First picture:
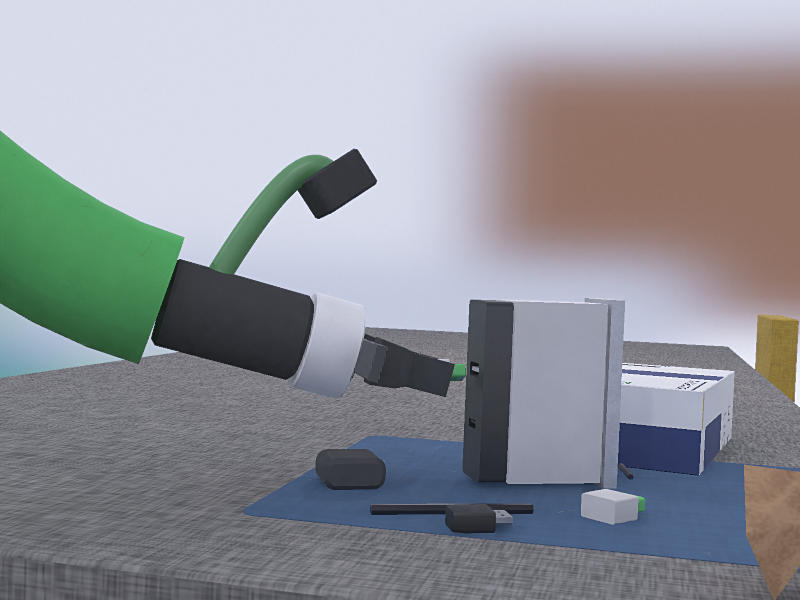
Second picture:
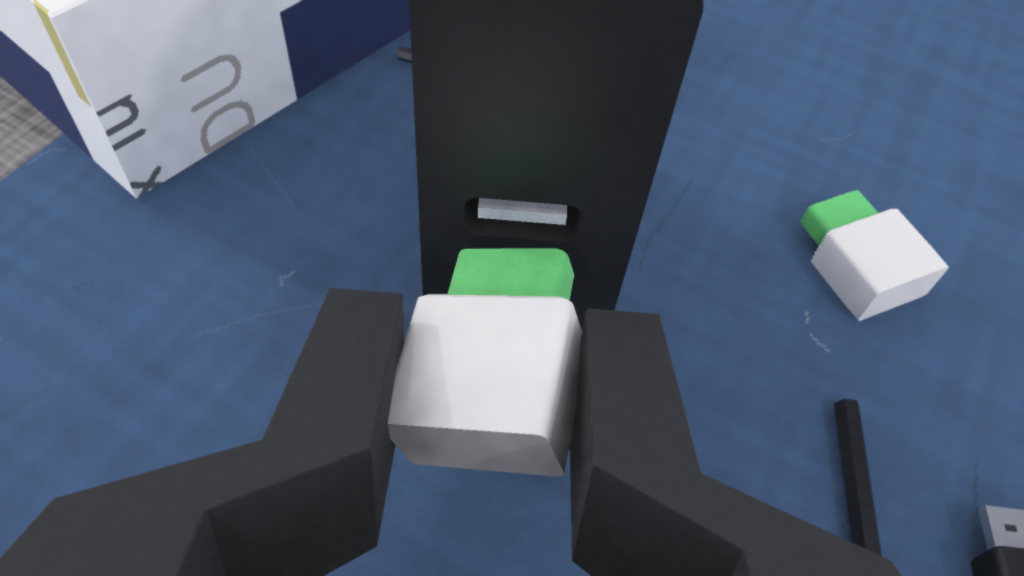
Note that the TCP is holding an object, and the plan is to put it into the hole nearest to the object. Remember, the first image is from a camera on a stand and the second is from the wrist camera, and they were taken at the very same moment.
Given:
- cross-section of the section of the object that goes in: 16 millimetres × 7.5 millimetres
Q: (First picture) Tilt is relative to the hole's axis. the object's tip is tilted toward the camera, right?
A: yes
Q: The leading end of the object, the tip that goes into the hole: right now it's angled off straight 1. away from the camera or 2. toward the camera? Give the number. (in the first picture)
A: 2
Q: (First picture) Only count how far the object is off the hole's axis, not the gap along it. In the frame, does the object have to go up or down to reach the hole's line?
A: It has to go up in the frame.
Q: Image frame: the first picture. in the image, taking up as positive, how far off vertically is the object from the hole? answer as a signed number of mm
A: -2.0 mm
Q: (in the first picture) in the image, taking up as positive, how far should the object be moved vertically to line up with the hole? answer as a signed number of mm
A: +2.0 mm
